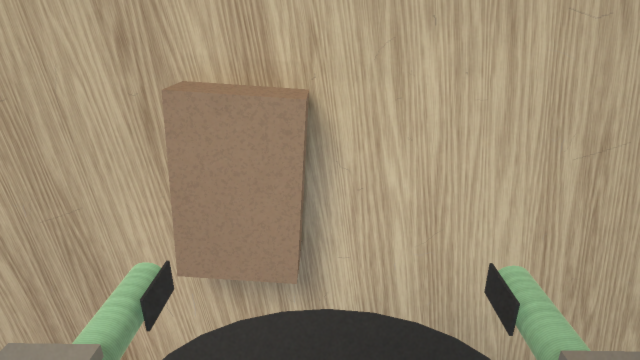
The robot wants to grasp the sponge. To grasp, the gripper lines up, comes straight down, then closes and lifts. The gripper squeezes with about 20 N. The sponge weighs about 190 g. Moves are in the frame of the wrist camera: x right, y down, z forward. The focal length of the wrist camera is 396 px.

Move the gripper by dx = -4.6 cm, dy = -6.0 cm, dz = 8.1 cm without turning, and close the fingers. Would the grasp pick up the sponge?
Yes.
